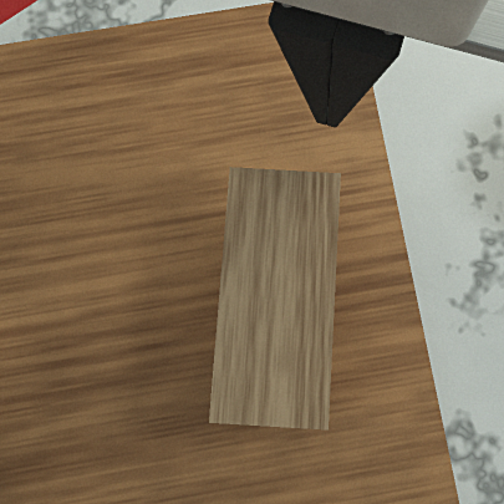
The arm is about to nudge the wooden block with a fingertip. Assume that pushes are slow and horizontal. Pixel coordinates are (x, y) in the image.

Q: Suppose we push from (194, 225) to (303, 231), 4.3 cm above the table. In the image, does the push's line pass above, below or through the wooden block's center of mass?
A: Above it

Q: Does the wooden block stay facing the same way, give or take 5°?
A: No.
